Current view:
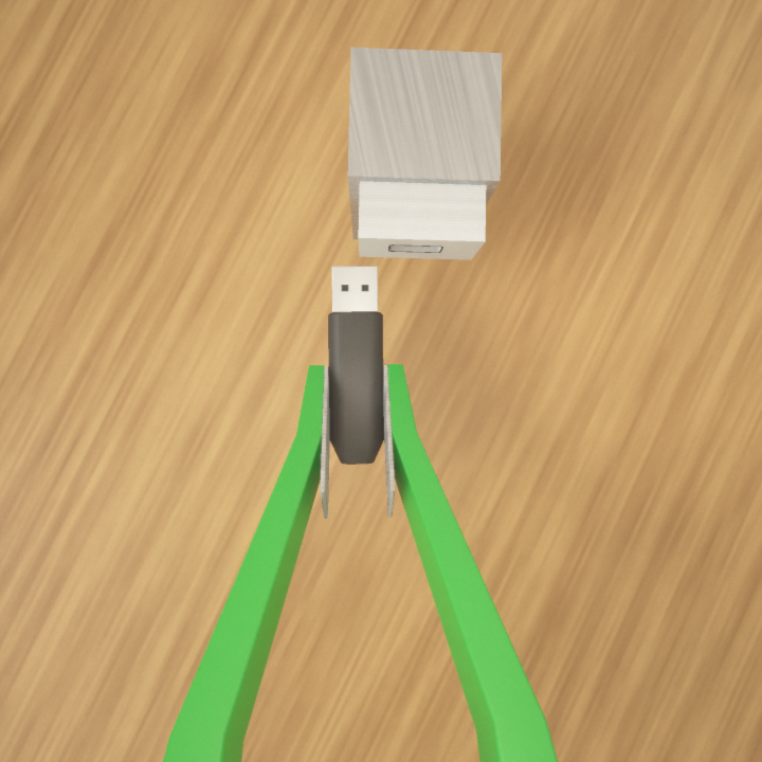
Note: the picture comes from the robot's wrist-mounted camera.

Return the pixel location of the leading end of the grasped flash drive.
[354, 267]
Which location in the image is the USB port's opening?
[415, 248]
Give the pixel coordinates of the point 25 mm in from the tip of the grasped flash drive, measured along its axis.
[356, 362]
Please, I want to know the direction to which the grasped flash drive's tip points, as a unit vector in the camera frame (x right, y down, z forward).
[-0.01, -1.00, -0.05]
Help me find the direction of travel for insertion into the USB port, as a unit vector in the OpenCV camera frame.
[0.02, -1.00, 0.03]
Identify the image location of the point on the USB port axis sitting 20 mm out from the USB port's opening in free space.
[413, 329]
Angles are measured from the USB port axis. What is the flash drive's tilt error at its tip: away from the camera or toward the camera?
The tip is off by 5° toward the camera.
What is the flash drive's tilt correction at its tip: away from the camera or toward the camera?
The tip needs 5° away from the camera.
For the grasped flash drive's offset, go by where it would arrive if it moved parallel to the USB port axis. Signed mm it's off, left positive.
15.4 mm
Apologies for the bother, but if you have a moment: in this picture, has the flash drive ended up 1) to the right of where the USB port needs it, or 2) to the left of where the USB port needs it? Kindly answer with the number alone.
2
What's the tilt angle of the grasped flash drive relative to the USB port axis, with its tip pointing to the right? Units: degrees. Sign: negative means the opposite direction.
-2
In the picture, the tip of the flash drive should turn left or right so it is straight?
right
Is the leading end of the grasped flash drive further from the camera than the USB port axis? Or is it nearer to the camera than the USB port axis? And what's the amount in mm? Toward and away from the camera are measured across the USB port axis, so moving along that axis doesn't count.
9.1 mm further
